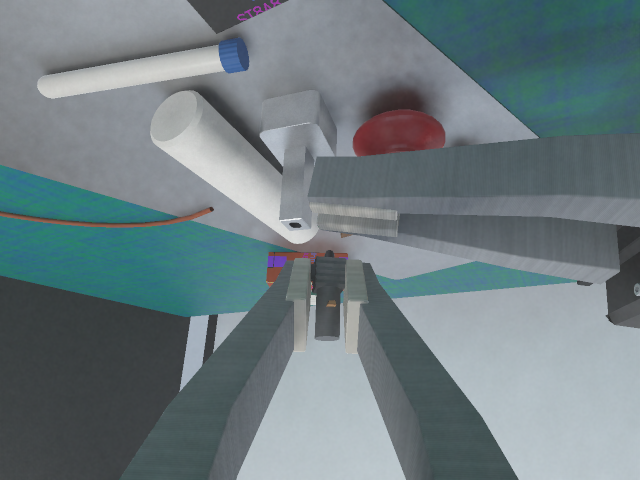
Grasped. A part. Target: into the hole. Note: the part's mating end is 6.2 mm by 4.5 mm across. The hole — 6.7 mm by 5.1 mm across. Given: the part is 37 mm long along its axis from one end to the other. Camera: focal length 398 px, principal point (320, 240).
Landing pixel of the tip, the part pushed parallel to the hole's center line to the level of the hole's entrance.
(330, 217)
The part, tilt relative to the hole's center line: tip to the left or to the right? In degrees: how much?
0°
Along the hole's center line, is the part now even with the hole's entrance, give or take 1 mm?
no
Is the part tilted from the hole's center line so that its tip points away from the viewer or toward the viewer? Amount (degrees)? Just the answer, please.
0°
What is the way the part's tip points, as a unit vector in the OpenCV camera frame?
[0.03, -0.93, 0.36]
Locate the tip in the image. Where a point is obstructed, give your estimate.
(329, 251)
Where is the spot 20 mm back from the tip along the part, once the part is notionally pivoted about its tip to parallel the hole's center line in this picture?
(328, 296)
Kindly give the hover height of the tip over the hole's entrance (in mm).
16.4 mm
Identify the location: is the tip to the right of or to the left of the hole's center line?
right
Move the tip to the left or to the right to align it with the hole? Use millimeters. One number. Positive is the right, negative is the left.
-16.1
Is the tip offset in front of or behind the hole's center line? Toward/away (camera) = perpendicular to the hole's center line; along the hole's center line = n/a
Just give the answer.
in front
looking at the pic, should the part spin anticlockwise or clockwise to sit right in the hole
anticlockwise
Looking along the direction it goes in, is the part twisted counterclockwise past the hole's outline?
No.
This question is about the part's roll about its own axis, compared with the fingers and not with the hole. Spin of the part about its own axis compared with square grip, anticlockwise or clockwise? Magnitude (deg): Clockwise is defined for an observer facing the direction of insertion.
Hard to tell from this view: somewhere between 37° clockwise and 4° clockwise. I'd look again from closer, or from another side.
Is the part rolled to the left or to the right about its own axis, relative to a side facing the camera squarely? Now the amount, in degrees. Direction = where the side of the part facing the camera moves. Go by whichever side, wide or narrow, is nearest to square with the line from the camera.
Unclear from this view: somewhere between 6° left and 27° right. I'd look again from closer, or from another side.
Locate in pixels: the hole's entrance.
(295, 225)
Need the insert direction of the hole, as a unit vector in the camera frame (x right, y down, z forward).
[0.03, -0.93, 0.36]
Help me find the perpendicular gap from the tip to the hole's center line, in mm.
19.4 mm
